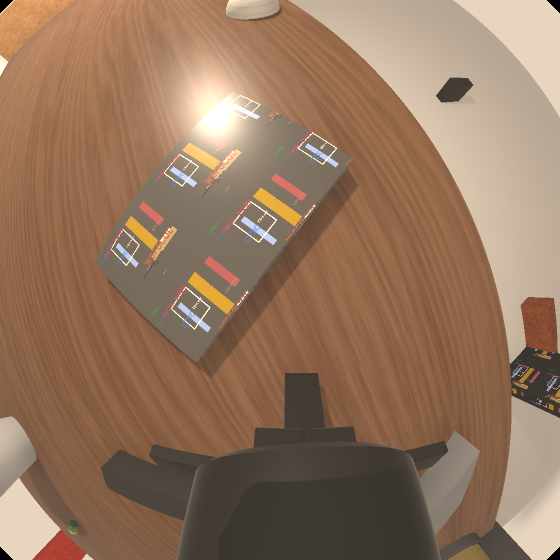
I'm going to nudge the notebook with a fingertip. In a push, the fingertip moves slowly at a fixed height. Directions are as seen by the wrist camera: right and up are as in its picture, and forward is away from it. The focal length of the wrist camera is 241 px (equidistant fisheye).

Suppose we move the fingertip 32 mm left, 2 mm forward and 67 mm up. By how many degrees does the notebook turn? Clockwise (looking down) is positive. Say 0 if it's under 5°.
0
